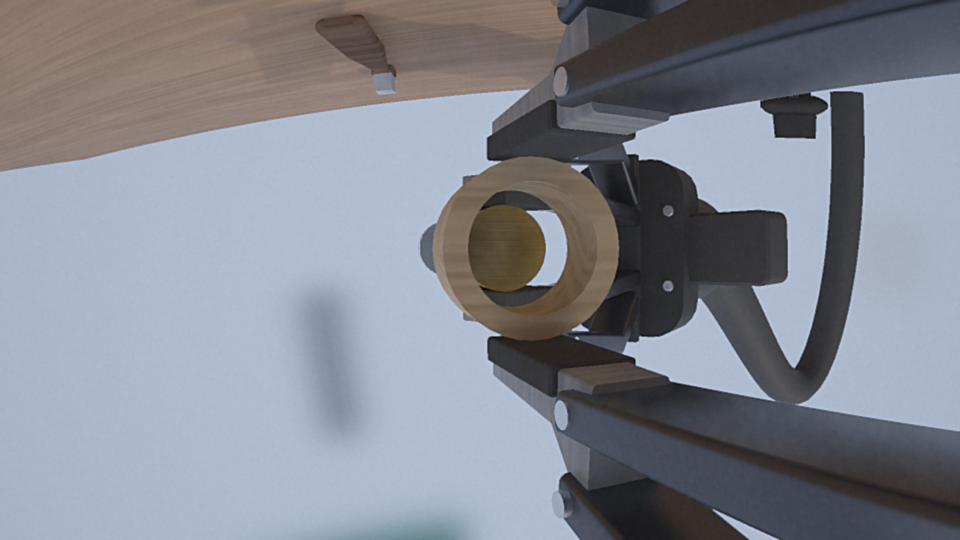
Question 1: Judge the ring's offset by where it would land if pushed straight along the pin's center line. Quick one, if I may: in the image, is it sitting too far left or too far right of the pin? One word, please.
left
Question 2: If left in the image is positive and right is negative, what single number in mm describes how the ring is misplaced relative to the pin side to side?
+1 mm
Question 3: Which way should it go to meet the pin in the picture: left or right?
Right
